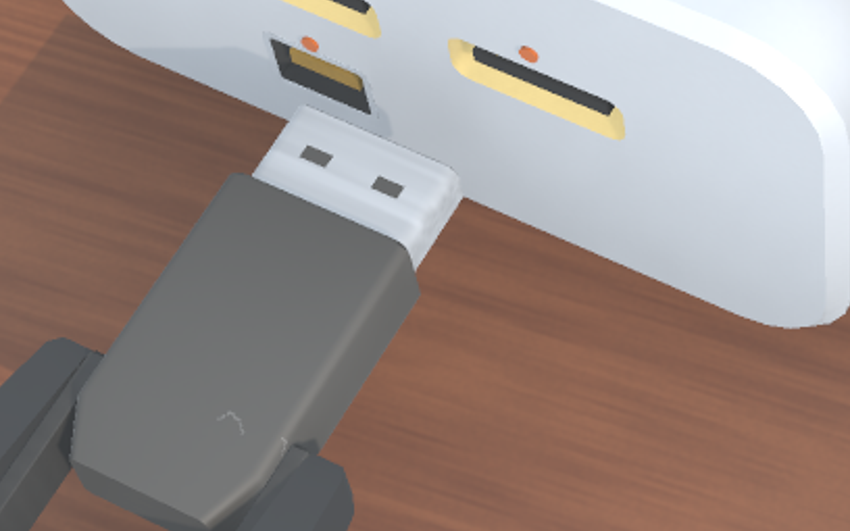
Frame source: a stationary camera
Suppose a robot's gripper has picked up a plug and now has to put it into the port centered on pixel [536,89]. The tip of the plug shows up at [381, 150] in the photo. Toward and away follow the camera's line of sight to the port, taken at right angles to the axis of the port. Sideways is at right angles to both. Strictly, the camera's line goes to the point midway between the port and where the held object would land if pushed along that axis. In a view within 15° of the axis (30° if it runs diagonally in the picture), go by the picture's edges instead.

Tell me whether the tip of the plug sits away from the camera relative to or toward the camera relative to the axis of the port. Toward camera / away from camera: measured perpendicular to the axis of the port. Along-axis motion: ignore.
Away

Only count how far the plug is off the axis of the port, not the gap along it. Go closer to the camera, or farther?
Closer.

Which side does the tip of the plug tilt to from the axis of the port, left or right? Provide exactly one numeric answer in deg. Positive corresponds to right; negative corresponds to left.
0

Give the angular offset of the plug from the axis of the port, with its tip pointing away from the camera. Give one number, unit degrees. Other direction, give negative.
0
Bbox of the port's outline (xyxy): [445, 32, 626, 145]
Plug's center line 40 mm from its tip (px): [171, 466]
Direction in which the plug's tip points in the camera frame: [0.46, -0.79, 0.40]
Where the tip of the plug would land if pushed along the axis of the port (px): [420, 92]
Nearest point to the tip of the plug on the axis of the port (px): [497, 149]
